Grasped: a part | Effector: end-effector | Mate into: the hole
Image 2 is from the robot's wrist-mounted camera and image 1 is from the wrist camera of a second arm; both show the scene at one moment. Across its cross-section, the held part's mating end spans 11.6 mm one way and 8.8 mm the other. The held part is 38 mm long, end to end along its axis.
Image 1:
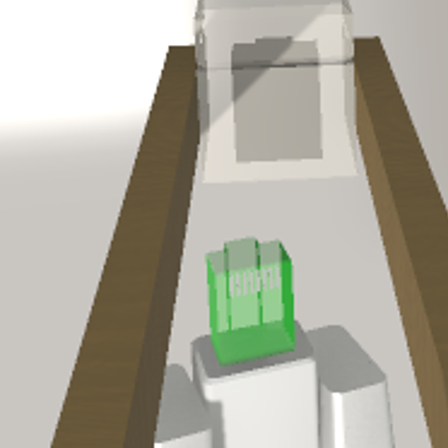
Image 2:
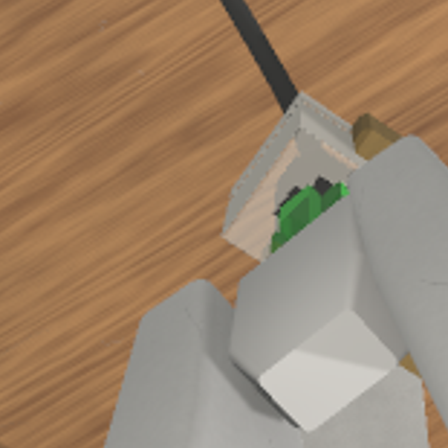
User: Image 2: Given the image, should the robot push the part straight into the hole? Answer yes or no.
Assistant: No. Roll the part 14.9 degrees counterclockwise, as seen from its rear end. Move the part 0.8 mm left and 5.9 mm away from the camera. Then guide it straight in.
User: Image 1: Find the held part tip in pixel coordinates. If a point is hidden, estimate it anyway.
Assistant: (248, 255)
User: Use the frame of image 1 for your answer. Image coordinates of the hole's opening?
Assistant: (278, 149)
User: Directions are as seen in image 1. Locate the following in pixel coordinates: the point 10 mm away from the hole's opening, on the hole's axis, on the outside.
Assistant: (281, 214)
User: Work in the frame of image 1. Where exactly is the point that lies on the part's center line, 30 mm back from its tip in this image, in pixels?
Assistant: (257, 435)
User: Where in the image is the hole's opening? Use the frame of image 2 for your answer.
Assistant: (316, 220)
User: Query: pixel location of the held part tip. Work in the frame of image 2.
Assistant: (322, 226)
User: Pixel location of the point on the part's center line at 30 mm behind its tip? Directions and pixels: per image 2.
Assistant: (326, 331)
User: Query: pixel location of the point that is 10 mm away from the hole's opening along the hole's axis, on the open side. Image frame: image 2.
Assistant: (316, 246)
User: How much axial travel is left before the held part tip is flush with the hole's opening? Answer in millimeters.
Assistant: 17.9 mm
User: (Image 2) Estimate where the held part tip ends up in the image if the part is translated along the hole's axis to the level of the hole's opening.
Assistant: (320, 182)
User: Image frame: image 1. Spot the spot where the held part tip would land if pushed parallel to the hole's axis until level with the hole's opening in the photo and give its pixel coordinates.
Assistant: (242, 143)
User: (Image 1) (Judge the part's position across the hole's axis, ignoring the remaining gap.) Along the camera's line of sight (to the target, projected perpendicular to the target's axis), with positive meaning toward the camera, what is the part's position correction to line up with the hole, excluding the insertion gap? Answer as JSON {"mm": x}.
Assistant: {"mm": 3.0}
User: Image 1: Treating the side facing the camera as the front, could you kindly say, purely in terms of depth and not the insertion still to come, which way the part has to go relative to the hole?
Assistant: Toward the front
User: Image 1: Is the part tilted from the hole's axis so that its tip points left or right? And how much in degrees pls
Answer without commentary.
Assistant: 0.0 degrees
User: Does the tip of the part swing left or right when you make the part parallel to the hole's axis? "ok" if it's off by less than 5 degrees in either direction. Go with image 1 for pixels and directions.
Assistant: ok
